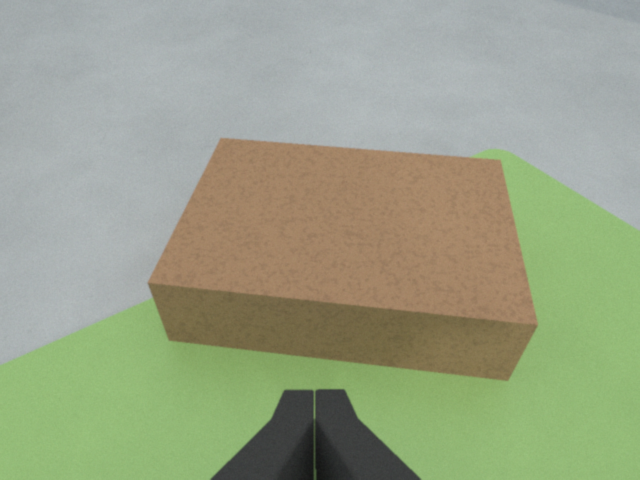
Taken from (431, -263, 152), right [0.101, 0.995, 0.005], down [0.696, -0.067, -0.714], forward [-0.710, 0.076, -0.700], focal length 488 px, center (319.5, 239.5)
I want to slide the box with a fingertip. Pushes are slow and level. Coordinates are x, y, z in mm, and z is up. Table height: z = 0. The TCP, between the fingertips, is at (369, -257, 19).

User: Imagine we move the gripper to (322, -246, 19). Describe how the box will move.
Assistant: It slides along with almost no turn.

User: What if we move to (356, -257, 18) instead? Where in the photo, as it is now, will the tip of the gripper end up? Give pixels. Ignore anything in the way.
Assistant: (310, 382)
